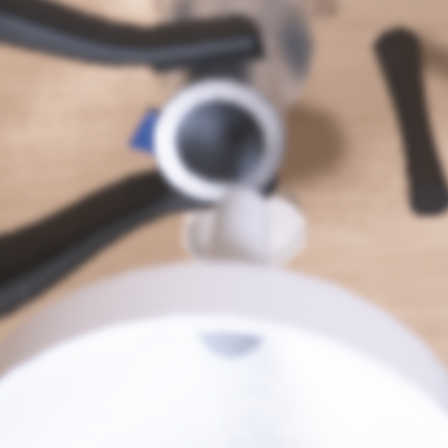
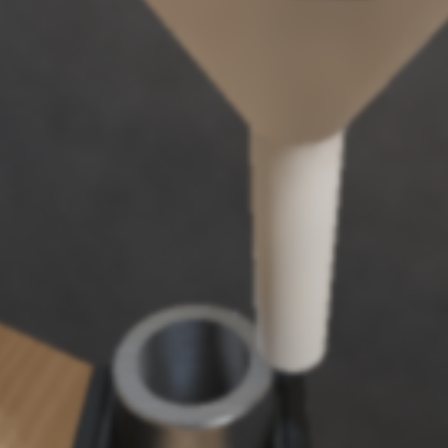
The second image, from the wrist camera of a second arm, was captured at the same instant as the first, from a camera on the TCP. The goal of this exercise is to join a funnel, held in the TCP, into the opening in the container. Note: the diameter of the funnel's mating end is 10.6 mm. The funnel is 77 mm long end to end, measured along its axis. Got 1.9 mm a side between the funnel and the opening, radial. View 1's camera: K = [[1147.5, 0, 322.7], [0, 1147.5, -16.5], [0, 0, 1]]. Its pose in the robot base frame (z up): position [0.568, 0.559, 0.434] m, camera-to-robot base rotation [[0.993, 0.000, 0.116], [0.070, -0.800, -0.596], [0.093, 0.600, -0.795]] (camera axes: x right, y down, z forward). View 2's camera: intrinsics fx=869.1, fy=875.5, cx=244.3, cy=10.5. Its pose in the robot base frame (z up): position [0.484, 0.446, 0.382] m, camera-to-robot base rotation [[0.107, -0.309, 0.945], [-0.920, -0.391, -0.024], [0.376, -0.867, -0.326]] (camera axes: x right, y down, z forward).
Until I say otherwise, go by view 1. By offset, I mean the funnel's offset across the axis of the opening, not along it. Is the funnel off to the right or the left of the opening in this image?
The right

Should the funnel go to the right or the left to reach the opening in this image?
The left

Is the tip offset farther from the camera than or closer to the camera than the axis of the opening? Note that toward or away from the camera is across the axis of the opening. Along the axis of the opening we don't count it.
farther

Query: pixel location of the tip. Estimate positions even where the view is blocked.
[241, 214]

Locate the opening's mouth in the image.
[219, 142]

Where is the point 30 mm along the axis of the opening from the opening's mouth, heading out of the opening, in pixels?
[205, 233]

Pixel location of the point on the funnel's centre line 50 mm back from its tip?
[223, 412]

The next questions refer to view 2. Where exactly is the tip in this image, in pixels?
[290, 345]

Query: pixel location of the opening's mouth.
[193, 359]

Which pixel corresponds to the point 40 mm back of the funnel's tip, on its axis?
[298, 62]

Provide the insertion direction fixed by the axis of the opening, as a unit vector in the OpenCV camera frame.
[0.00, 0.92, 0.39]

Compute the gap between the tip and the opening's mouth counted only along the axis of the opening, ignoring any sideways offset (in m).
0.0002 m

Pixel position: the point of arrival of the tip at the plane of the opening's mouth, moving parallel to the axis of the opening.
[290, 346]

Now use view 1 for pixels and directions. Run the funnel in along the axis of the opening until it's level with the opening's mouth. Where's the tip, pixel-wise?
[241, 213]
